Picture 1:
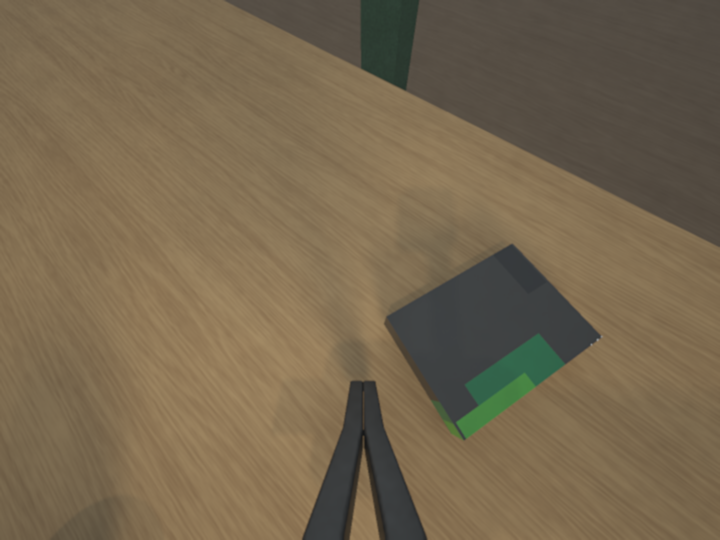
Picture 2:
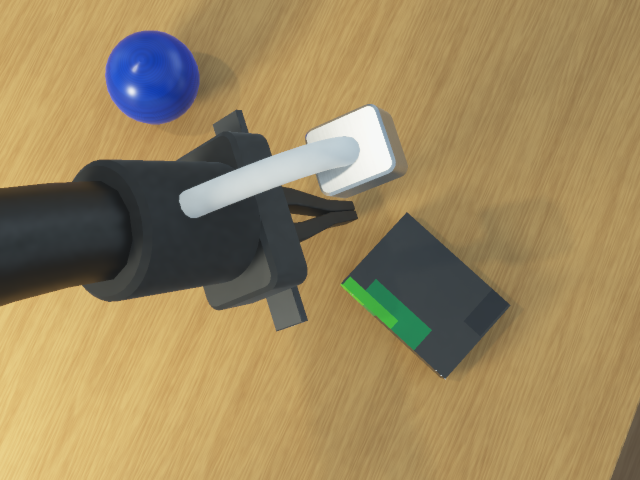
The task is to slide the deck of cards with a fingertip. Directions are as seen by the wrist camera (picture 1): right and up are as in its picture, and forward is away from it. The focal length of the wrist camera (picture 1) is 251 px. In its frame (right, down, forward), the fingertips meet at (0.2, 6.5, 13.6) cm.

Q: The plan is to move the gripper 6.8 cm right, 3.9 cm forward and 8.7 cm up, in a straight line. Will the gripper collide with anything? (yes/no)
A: yes
